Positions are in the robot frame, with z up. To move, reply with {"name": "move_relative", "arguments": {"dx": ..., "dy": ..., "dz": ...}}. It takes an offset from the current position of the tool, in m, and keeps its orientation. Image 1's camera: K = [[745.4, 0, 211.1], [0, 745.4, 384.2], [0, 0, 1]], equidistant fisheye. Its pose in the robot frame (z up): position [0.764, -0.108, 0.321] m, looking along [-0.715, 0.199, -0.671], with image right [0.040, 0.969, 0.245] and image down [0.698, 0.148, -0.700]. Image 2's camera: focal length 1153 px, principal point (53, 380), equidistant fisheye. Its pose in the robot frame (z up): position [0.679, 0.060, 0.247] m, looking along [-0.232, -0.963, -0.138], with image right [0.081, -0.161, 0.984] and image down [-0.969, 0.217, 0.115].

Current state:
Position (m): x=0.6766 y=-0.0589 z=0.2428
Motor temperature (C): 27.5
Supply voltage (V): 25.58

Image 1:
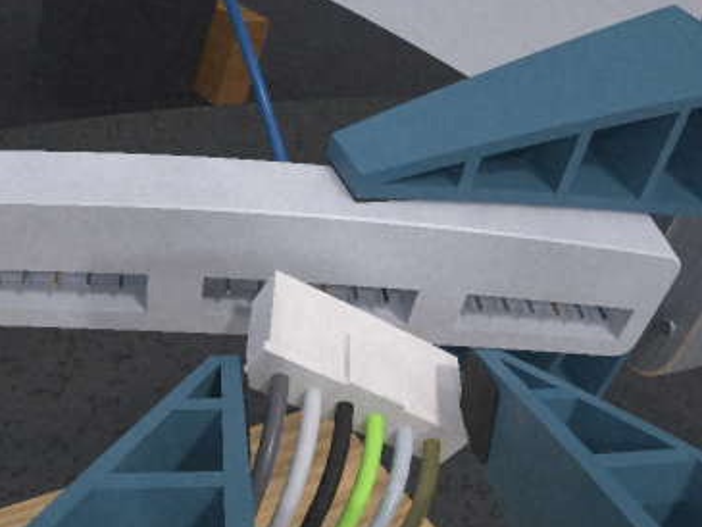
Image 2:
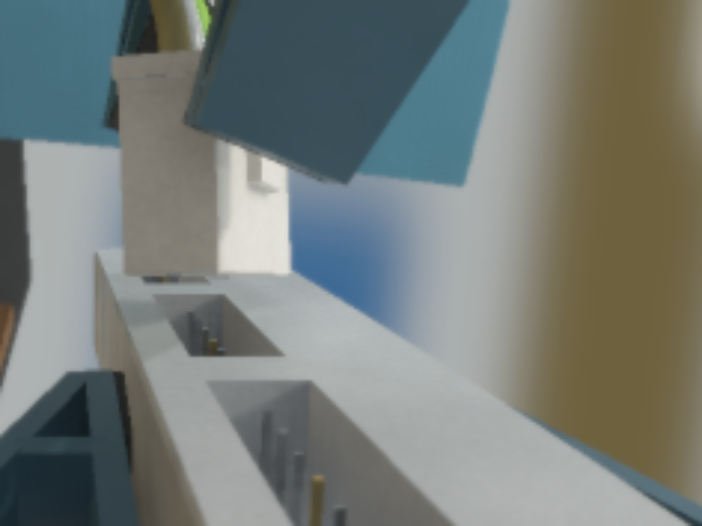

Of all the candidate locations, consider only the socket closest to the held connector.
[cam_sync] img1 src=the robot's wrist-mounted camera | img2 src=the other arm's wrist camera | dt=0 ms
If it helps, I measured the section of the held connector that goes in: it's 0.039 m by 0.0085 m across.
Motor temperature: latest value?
27.5 C
